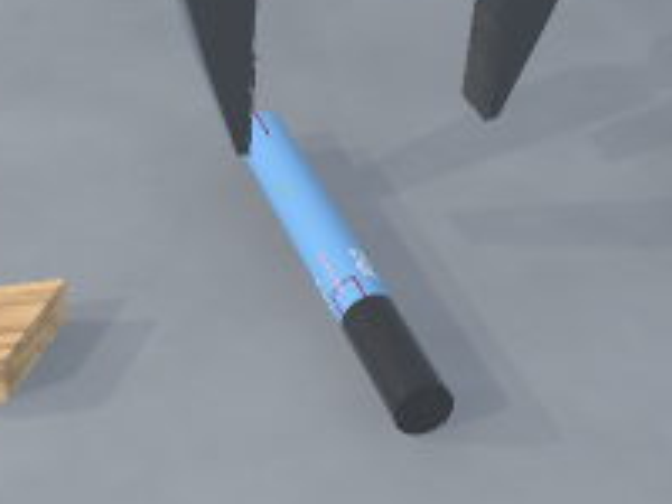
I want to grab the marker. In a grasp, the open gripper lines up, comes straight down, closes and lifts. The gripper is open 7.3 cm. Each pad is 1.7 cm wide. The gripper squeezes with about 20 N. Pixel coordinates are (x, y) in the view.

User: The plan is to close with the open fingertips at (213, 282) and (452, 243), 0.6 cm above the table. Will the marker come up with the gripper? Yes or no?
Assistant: Yes
